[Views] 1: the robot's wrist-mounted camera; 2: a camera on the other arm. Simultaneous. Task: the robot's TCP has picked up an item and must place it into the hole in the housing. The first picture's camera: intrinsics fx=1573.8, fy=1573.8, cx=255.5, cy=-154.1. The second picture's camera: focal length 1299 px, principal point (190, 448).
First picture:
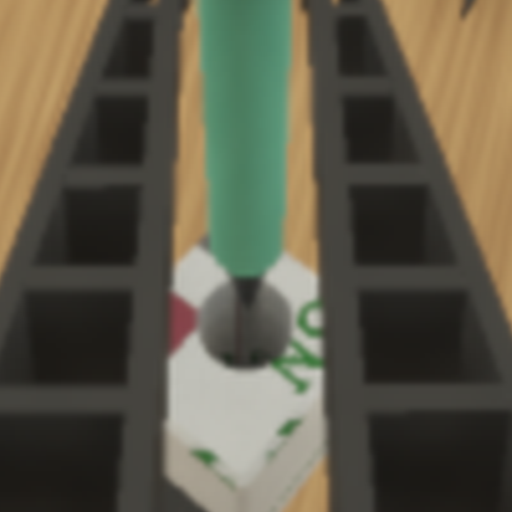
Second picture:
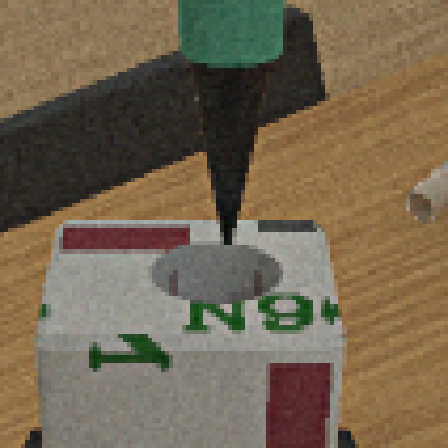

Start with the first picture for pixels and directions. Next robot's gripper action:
It's lined up and straight, so slide it straight in.
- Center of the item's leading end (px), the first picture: (247, 306)
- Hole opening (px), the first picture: (245, 323)
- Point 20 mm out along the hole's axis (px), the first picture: (245, 264)
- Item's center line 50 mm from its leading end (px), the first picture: (246, 137)
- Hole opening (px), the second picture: (216, 271)
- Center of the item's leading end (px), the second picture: (227, 243)
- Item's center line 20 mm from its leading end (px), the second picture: (230, 61)
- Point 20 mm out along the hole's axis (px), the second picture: (218, 94)
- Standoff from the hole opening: 3.1 mm
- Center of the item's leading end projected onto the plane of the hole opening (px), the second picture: (227, 268)
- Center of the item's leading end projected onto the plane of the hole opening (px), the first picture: (247, 314)

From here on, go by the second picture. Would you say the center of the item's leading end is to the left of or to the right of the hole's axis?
Right
